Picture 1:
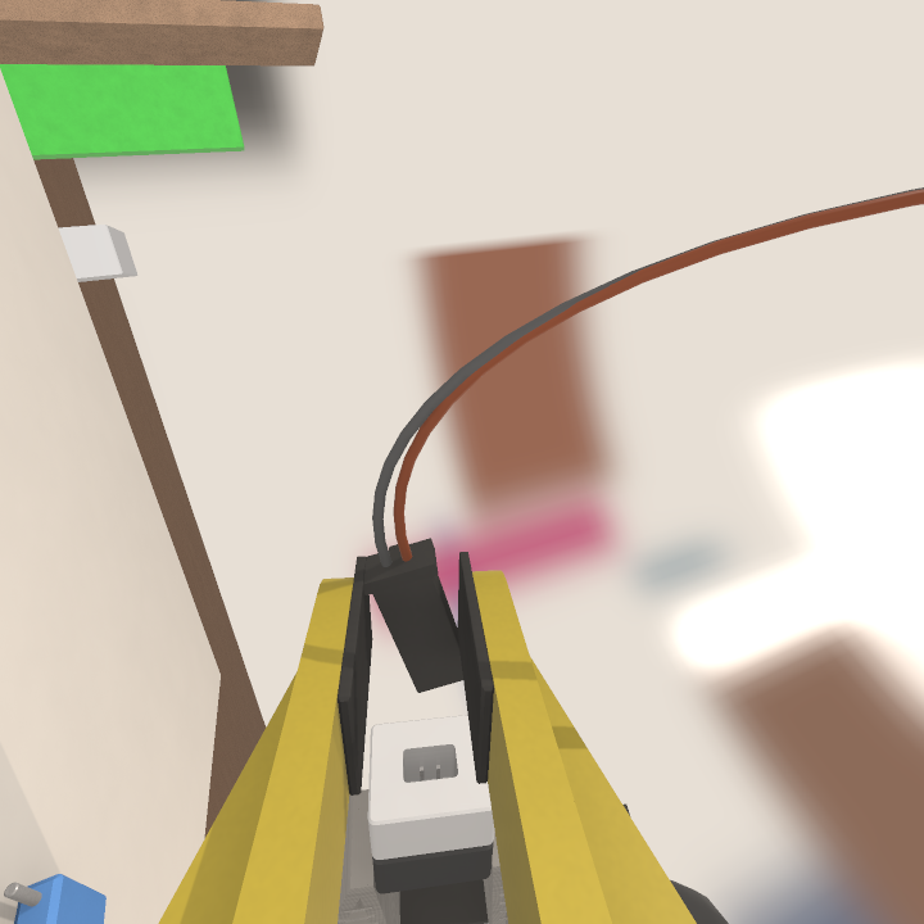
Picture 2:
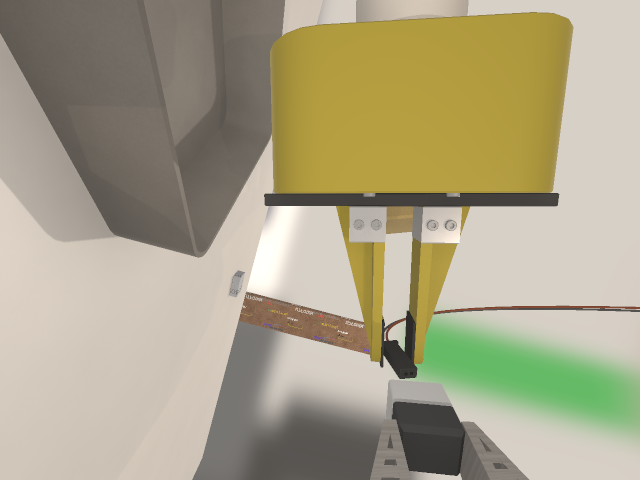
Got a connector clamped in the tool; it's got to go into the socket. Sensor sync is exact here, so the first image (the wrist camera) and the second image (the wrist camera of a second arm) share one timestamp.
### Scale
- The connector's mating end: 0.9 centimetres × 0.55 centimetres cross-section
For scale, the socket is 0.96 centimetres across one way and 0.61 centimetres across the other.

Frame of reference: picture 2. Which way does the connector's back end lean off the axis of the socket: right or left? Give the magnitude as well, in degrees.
14 degrees left

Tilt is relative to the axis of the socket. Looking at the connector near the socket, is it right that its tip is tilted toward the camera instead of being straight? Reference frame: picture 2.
No

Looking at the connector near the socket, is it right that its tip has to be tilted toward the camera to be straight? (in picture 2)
Yes

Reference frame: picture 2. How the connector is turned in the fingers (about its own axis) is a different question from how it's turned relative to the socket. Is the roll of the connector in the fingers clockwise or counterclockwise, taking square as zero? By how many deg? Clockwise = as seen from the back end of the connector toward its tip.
2 degrees counterclockwise

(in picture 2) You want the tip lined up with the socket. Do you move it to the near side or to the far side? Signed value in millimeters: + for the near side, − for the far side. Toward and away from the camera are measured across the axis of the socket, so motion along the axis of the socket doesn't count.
3

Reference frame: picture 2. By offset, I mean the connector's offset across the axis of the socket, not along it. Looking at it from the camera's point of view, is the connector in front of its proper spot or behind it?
behind
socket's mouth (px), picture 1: (430, 762)
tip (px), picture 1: (442, 672)
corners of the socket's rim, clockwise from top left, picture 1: (402, 749), (454, 743), (458, 776), (403, 783)
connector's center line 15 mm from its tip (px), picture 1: (416, 609)
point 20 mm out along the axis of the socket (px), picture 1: (428, 685)
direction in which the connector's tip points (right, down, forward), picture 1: [0.24, 0.84, 0.48]
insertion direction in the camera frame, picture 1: [-0.02, 0.89, 0.45]
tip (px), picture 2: (408, 373)
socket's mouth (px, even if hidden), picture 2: (413, 400)
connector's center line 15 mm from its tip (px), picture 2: (395, 355)
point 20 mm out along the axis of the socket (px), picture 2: (403, 369)
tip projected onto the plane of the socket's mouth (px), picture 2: (419, 405)
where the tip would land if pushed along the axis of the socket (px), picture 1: (442, 750)
